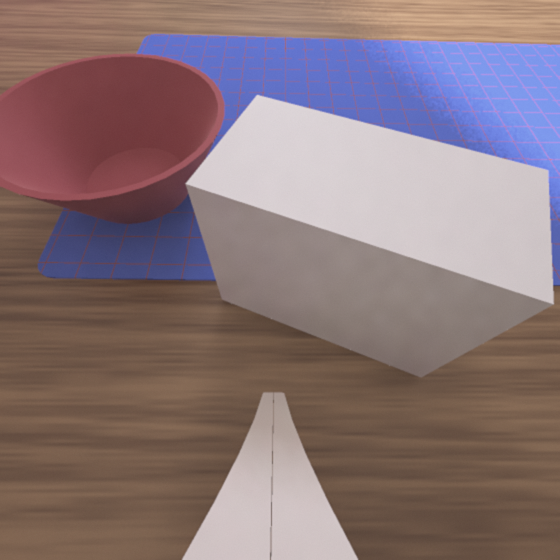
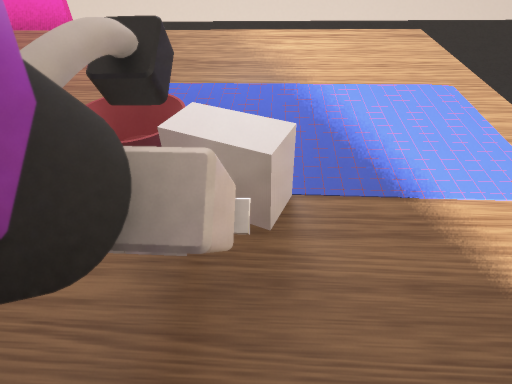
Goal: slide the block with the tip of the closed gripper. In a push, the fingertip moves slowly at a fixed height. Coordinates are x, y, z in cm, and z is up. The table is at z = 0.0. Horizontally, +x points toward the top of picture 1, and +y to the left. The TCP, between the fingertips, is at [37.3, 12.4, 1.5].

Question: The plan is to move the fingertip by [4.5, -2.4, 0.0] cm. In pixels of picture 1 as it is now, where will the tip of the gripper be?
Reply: [326, 296]

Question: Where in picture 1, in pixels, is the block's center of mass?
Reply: [347, 249]

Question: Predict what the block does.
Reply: It slides along with almost no turn.
